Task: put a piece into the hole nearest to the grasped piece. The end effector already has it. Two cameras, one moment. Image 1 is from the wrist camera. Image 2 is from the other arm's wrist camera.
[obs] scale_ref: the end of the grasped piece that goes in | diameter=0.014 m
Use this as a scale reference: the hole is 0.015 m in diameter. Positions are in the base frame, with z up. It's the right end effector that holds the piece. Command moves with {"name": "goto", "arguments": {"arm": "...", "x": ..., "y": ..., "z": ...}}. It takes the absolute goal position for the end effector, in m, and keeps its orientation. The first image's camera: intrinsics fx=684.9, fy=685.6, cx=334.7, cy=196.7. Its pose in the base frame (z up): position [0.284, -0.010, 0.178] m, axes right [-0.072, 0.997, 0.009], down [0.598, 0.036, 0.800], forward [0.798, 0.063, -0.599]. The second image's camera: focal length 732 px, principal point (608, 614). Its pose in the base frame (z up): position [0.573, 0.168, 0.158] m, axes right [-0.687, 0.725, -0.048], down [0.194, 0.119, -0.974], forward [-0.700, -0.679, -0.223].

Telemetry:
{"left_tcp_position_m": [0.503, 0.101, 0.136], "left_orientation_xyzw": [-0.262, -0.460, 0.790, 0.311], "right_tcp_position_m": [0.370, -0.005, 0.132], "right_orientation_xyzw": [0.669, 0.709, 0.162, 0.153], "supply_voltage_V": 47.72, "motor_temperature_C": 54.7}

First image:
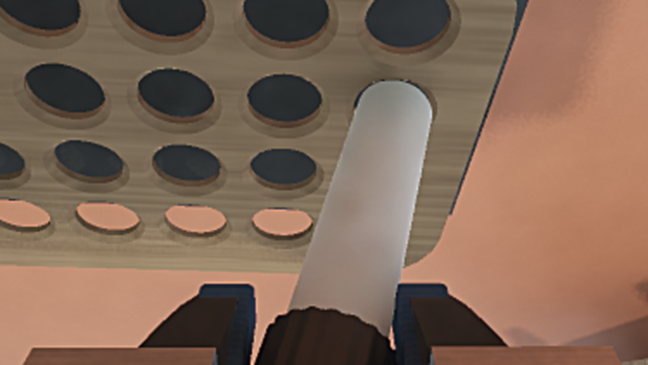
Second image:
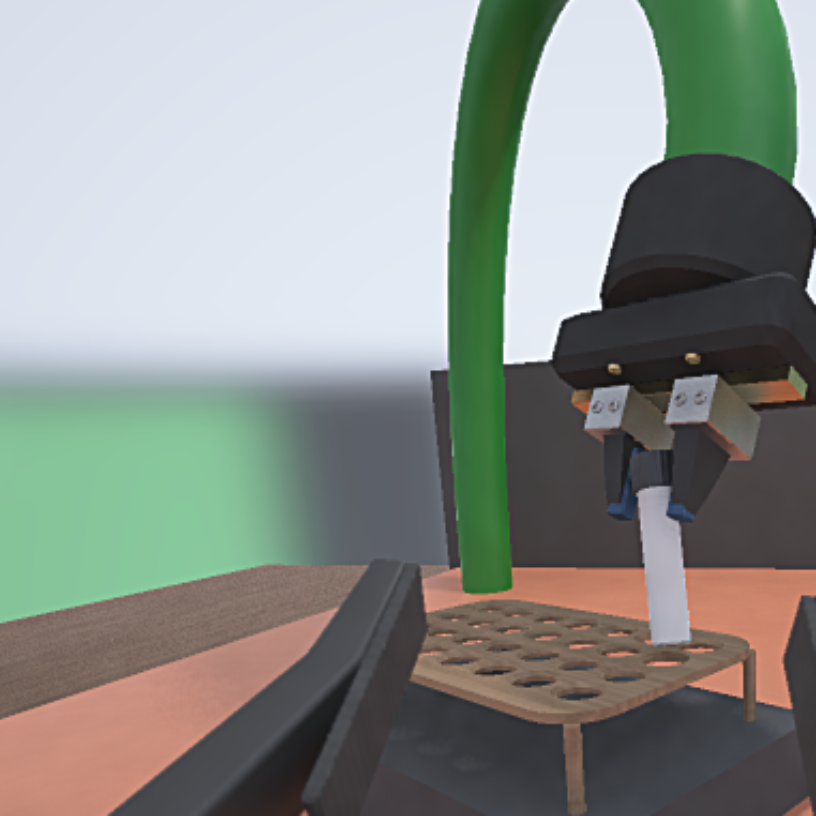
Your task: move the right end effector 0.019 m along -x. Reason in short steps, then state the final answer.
Now at [0.370, -0.005, 0.132]
Move by [-0.019, 0.000, 0.000]
x: 0.370 - 0.019 = 0.351
y: -0.005 + 0.000 = -0.005
z: 0.132 + 0.000 = 0.132
=> {"name": "goto", "arguments": {"arm": "right", "x": 0.351, "y": -0.005, "z": 0.132}}
